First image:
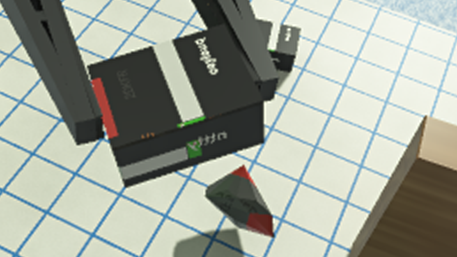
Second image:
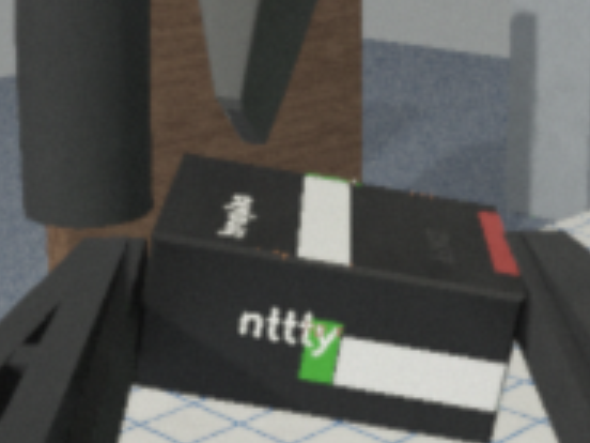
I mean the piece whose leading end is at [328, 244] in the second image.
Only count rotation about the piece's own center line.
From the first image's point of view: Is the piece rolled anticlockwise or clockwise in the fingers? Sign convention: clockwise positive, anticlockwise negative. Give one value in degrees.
-10
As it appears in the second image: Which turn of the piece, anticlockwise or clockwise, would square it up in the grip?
anticlockwise
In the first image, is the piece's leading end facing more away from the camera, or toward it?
toward
